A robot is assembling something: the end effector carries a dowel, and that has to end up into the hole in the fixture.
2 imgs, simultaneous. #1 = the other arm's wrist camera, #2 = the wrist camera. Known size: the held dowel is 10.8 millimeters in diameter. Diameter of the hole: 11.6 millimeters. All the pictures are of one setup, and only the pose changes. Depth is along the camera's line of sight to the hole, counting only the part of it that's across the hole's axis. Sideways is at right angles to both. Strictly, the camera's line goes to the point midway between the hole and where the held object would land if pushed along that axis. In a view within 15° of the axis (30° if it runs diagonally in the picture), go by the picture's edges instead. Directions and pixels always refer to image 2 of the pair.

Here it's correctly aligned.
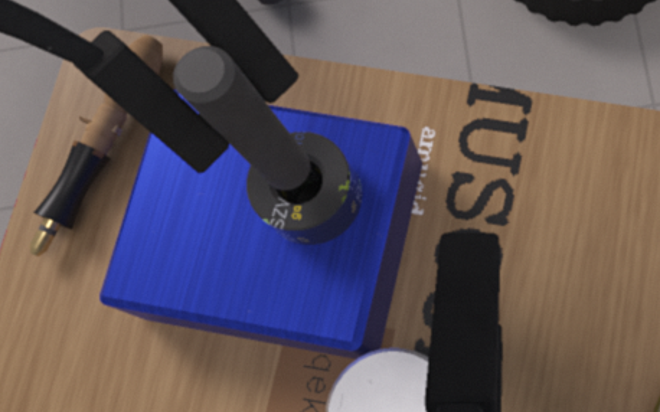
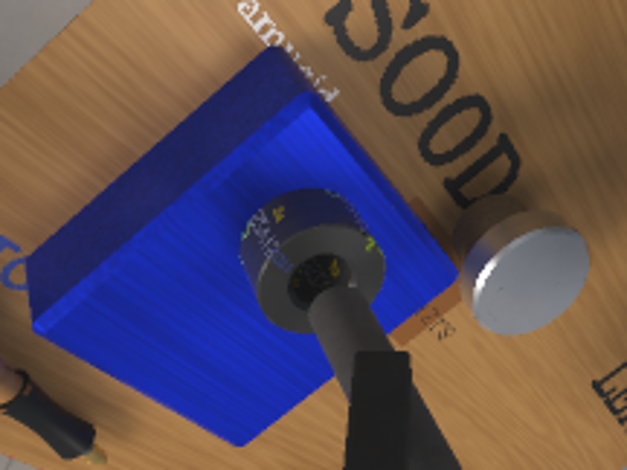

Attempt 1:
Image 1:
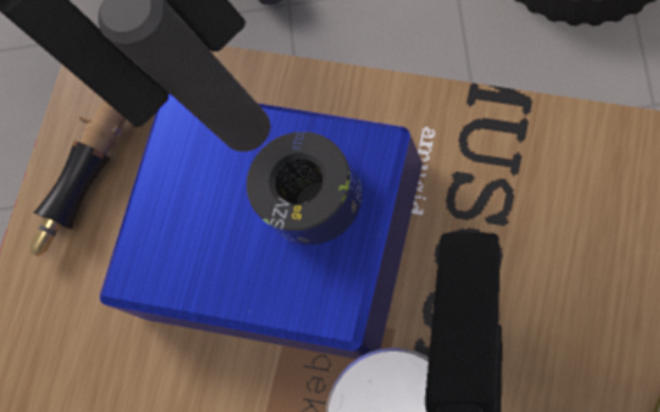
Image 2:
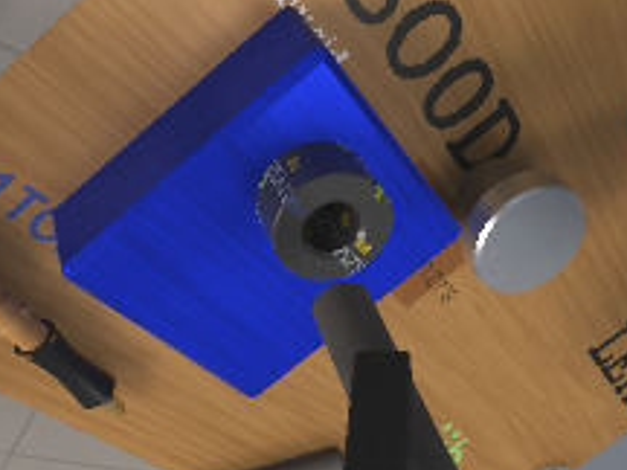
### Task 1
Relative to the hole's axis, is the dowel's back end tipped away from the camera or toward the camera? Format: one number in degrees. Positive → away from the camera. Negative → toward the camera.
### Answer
1
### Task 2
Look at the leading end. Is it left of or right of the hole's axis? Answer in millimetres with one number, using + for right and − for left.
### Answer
-5.7
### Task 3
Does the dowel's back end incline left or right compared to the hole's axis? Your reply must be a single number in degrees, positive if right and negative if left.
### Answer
-2
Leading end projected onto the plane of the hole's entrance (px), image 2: (306, 238)

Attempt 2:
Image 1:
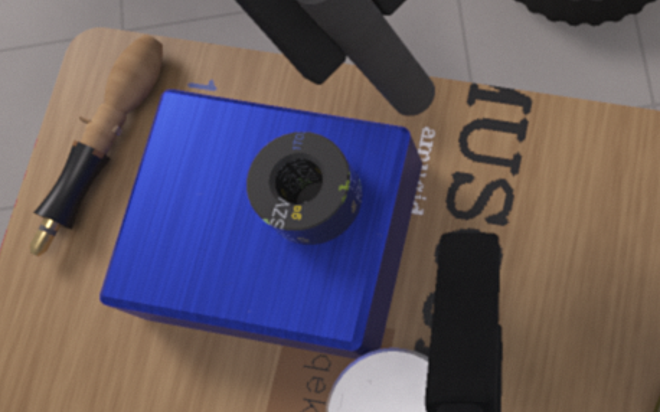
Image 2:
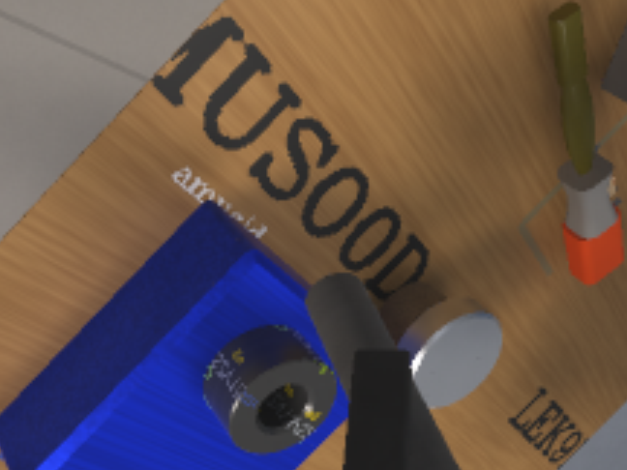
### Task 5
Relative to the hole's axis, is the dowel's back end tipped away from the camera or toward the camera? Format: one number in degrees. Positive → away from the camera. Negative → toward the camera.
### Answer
2
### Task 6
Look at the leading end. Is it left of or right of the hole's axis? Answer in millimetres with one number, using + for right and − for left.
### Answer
21.3
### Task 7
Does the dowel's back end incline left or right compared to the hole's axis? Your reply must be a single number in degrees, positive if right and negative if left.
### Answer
-13
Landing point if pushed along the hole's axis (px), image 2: (311, 269)

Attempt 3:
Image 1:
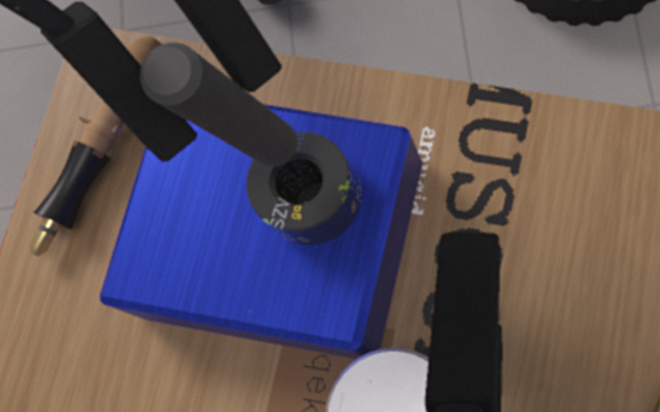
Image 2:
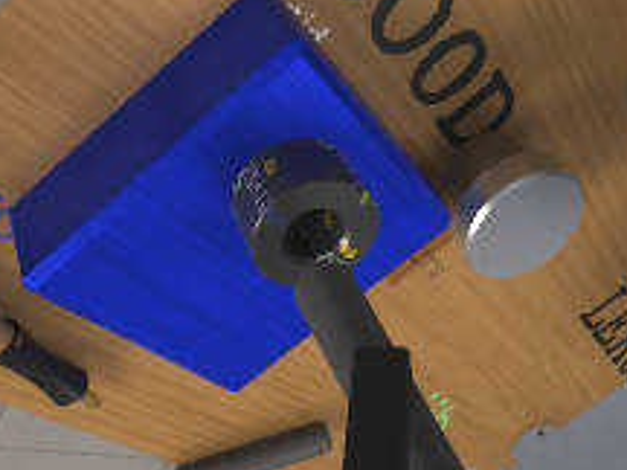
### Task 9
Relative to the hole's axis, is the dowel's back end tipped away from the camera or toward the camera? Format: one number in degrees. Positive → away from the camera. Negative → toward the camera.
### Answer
8
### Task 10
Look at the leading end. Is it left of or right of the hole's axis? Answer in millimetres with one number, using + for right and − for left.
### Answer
-3.0
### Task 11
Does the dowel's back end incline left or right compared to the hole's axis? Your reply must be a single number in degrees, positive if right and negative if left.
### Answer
2
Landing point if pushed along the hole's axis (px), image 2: (297, 234)

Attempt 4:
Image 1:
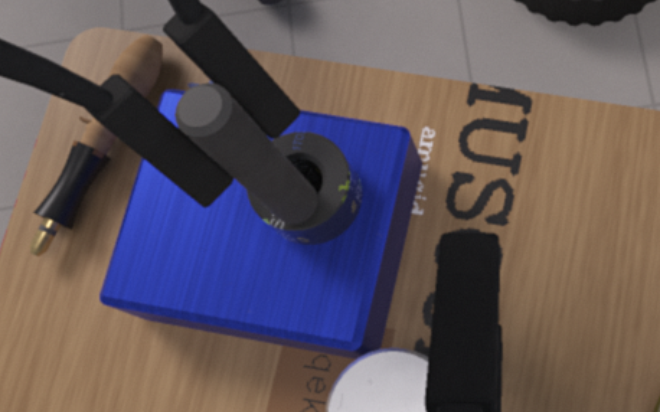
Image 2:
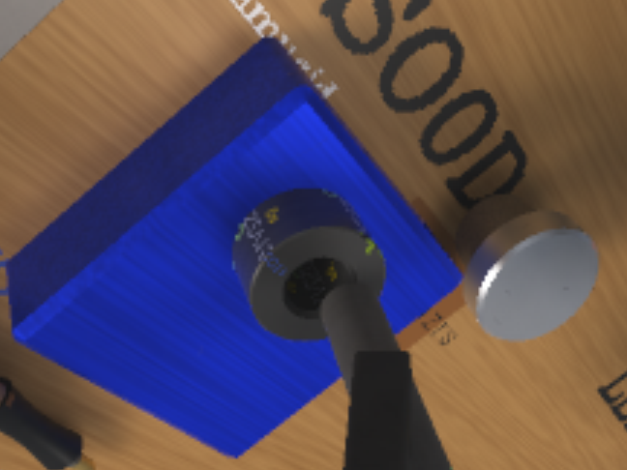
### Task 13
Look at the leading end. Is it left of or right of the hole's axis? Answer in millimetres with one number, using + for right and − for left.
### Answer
3.2
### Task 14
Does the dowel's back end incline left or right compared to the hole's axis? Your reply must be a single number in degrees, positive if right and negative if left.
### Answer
-5
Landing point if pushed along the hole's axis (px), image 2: (346, 300)

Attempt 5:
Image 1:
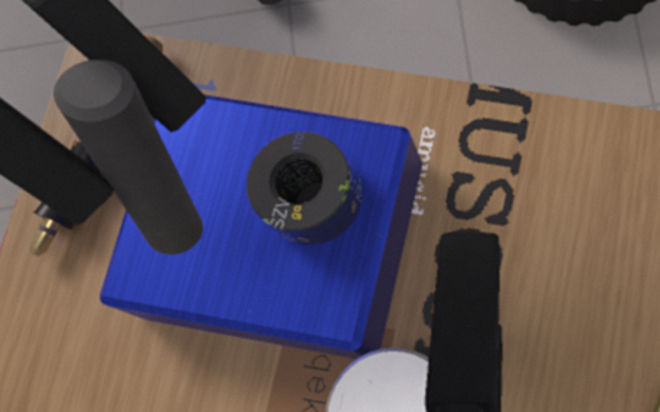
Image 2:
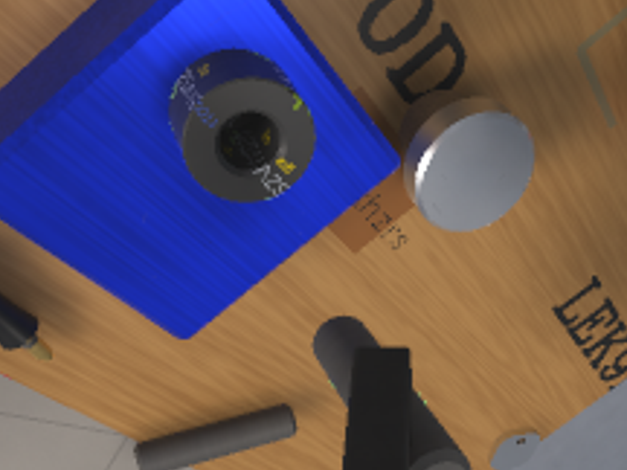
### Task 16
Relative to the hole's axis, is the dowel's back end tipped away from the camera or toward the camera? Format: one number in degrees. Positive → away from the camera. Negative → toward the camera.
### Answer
-14
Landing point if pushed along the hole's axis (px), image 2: (292, 248)
